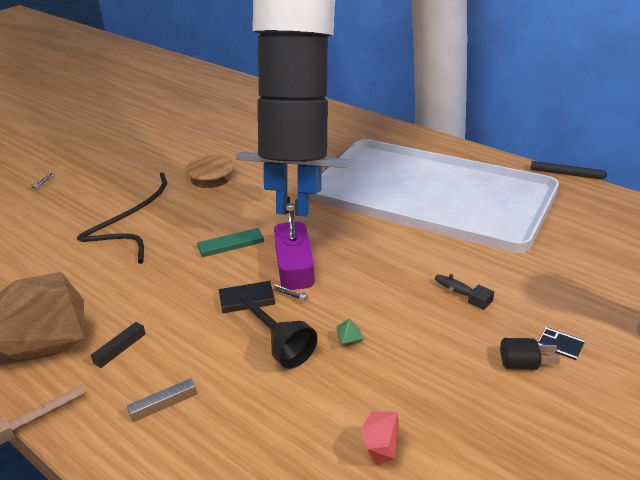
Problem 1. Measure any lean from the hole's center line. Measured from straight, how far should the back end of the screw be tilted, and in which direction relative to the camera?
11°, toward the camera

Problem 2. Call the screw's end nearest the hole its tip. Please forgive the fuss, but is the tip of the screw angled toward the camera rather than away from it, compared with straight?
Yes
